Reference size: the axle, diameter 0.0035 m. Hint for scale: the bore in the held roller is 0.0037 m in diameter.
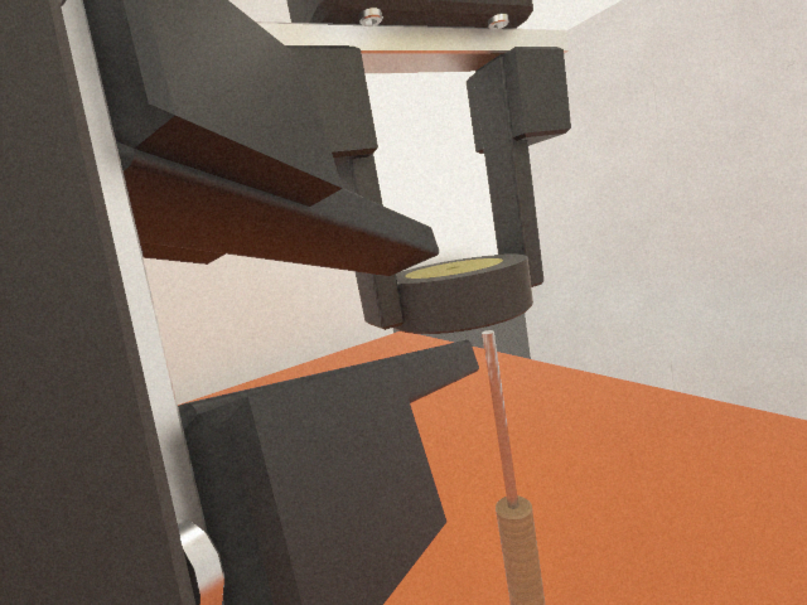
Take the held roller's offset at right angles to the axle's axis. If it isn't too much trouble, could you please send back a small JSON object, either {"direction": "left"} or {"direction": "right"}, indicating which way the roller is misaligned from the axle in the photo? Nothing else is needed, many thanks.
{"direction": "left"}
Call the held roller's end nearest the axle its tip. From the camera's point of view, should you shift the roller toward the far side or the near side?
The far side
